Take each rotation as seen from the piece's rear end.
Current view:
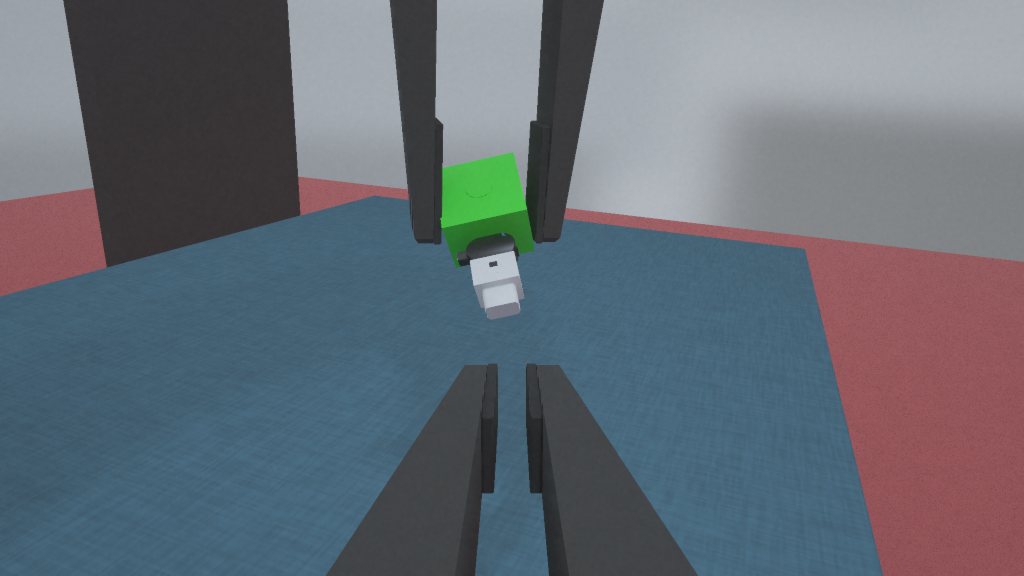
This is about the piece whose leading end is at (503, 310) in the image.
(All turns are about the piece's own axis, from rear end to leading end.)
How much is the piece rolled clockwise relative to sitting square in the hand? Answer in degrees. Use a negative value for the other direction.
18
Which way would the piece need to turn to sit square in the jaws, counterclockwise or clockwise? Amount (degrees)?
18° counterclockwise
